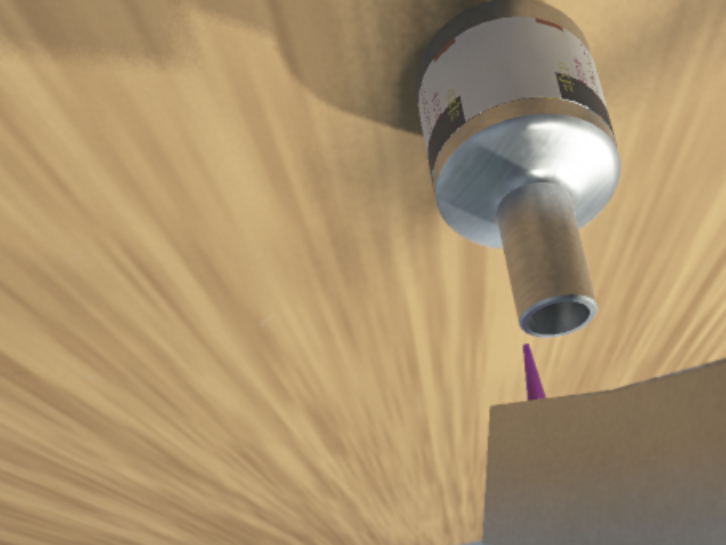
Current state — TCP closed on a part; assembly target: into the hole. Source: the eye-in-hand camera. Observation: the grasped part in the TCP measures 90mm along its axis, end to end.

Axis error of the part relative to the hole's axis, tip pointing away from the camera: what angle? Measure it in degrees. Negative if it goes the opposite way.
-12
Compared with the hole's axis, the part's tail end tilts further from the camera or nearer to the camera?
Further
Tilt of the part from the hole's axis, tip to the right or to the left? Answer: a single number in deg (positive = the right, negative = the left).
1
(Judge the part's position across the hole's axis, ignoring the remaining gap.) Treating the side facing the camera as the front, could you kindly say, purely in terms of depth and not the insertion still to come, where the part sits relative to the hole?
Behind it
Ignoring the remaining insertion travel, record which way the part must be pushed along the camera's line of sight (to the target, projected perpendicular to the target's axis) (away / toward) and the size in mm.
Toward, 6.0 mm
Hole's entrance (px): [558, 318]
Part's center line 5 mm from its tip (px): [531, 372]
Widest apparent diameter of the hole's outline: 63 px
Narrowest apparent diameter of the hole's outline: 30 px
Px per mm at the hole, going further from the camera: 2.9
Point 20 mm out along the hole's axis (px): [584, 432]
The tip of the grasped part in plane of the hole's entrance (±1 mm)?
Yes
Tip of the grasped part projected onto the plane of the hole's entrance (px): [525, 343]
